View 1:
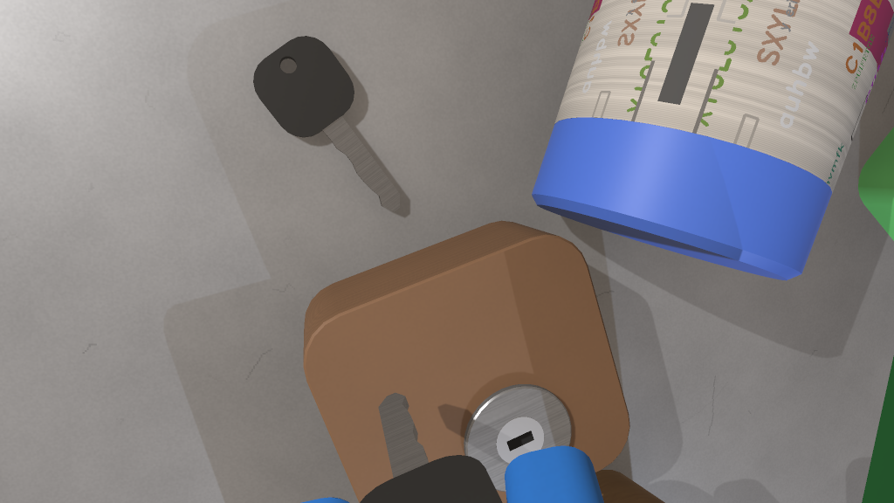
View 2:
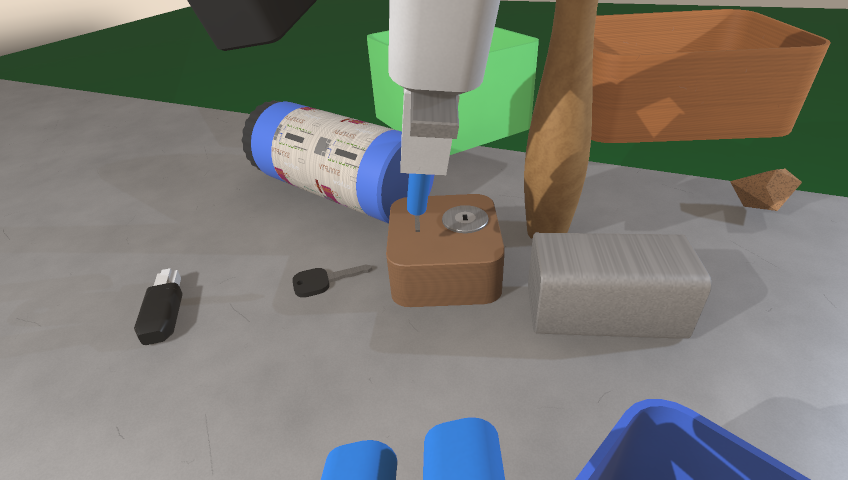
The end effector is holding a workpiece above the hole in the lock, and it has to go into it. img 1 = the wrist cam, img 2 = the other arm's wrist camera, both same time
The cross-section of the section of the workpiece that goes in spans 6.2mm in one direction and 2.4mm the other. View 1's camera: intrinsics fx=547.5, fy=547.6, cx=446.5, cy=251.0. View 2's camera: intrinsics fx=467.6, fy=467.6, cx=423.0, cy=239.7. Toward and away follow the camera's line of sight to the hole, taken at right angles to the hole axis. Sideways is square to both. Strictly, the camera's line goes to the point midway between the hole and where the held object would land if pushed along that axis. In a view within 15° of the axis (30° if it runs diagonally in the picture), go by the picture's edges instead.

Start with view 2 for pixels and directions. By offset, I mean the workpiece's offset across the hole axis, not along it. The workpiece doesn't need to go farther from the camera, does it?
Yes, it does.
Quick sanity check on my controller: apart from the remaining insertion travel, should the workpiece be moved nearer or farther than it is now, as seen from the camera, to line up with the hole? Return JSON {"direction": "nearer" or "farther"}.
{"direction": "farther"}
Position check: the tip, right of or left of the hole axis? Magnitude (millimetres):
left, 27 mm
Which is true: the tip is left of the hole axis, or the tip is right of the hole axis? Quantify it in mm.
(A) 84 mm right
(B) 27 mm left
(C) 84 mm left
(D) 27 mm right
B
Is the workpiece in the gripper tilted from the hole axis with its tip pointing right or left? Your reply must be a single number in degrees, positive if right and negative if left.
-2
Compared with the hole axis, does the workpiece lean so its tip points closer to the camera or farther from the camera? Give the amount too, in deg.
farther, 2°
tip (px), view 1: (393, 399)
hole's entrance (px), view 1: (520, 440)
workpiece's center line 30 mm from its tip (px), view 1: (417, 489)
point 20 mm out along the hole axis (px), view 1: (556, 488)
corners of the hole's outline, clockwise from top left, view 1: (506, 441), (531, 430), (534, 439), (509, 451)
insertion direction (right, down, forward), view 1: [-0.24, -0.16, 0.96]
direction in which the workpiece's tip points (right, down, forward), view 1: [-0.22, -0.20, 0.95]
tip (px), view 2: (417, 231)
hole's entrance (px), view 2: (465, 217)
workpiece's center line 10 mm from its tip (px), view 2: (417, 215)
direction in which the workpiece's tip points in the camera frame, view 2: [0.02, 0.78, 0.62]
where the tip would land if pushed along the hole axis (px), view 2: (418, 244)
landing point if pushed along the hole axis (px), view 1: (387, 382)
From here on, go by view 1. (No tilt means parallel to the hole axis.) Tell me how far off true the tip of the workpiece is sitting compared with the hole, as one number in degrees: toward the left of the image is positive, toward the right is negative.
-2°
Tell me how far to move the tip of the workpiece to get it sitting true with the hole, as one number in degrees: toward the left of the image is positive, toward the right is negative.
2°
